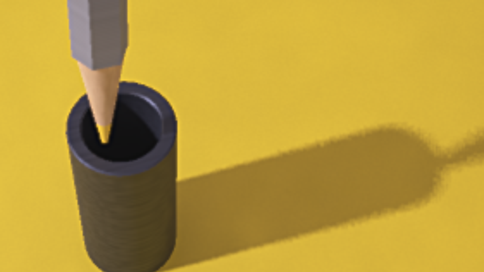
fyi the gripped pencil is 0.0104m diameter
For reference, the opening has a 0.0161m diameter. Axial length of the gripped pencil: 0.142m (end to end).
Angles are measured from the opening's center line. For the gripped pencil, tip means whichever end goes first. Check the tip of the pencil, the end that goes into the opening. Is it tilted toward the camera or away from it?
Toward the camera

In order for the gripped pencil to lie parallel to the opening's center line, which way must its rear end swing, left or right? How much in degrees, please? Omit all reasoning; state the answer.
left, 1.9°

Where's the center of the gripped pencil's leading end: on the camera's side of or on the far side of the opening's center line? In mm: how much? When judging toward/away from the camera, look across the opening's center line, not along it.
camera's side, 4.2 mm
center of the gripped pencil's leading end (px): (104, 141)
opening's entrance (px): (121, 126)
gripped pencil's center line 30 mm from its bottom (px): (98, 27)
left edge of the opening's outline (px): (81, 129)
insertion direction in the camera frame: [-0.01, 0.56, 0.83]
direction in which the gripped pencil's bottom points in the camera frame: [-0.02, 0.69, 0.72]
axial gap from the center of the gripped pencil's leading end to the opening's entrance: 1.9 mm
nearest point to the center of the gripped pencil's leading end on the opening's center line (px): (121, 121)
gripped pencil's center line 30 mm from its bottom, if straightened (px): (95, 49)
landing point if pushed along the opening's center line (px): (105, 146)
